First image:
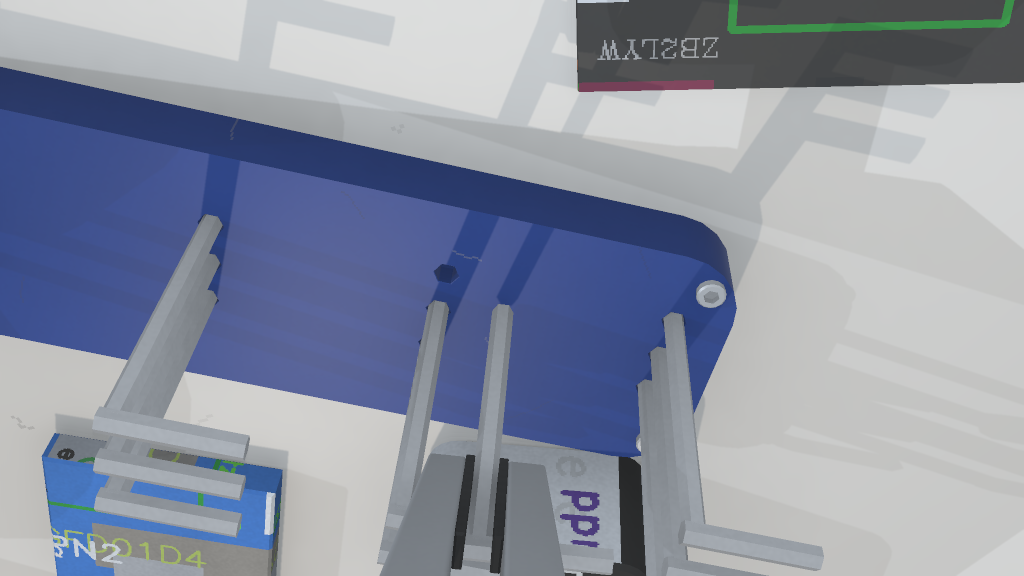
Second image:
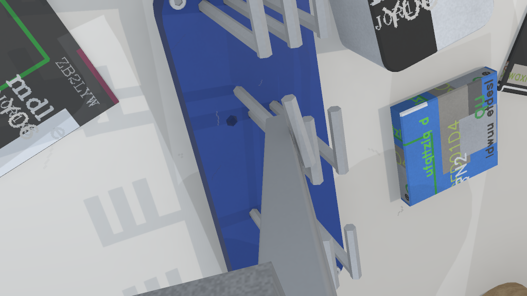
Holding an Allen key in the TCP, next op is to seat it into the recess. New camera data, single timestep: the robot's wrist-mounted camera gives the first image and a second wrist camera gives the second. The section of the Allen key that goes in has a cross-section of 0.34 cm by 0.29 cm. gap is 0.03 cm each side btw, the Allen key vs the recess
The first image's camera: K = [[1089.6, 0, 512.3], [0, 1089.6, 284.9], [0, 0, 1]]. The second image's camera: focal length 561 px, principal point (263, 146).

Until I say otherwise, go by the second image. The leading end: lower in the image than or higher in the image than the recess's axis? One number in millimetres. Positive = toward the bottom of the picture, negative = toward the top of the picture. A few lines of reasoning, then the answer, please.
Leading end at (237, 90), recess at (232, 120)
Gap along the axis ≈ 1.6 mm
Pushed straight in, it lands at (236, 88)
Its miss has a component of 31.3 px toward the top of the picture
Scale that way ≈ 2.99 px/mm
Offset = 31.3 / 2.99 = 10.5 mm
Answer: -10.5
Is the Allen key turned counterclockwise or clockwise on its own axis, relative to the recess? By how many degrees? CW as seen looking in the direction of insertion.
Counterclockwise, 7°
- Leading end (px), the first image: (502, 311)
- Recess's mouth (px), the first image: (446, 274)
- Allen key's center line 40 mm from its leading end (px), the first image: (482, 502)
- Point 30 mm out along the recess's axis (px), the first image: (422, 405)
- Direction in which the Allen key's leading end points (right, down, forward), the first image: [0.06, -0.60, 0.80]
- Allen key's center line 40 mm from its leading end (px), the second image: (293, 144)
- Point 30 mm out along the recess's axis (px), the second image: (269, 162)
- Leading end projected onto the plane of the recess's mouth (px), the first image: (503, 304)
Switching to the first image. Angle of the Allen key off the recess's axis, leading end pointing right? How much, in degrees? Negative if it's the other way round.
0
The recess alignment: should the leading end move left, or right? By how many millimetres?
Left, 9.6 mm
